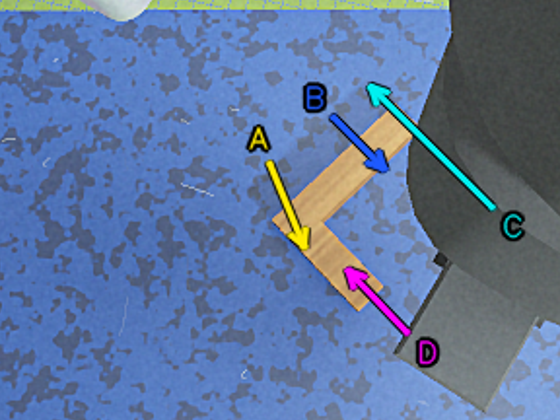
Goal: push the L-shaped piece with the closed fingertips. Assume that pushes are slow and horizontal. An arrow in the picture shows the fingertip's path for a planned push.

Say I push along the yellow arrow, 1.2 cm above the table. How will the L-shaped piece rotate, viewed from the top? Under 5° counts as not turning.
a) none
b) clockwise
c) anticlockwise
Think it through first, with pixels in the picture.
The push goes from (269, 163) to (304, 246).
In the picture, it goes mostly down.
The center of mass is at (344, 206).
The push's line passes left of the center of mass.
Pushing down, left of the center of mass, turns it counterclockwise.
Answer: c
